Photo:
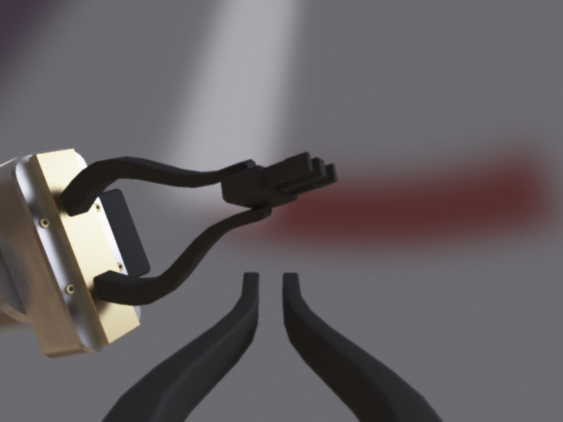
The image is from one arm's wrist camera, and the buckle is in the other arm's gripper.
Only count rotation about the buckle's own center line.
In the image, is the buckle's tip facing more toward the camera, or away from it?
toward
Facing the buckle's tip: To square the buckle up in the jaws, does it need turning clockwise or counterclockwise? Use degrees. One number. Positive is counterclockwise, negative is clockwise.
22
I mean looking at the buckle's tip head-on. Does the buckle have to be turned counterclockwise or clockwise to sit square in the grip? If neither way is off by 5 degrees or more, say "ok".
counterclockwise
